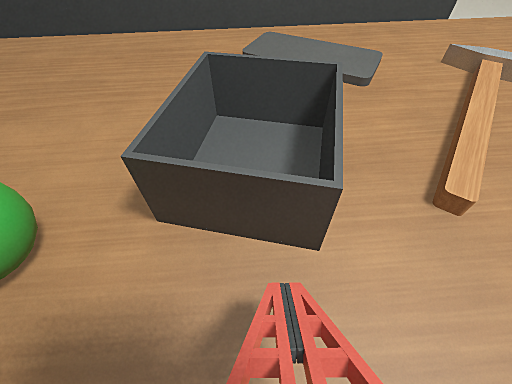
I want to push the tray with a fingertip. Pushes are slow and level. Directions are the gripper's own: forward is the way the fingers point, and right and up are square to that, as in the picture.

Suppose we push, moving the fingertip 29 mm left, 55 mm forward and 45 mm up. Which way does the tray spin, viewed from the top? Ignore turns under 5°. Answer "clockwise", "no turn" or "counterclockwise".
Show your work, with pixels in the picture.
The push goes from [284, 288] to [224, 163].
In the picture, it goes mostly up.
The center of mass is at [254, 145]. Projected to the push's height, it's at [254, 126].
The push's line passes left of the center of mass.
Pushing up, left of the center of mass, turns it clockwise.
Answer: clockwise
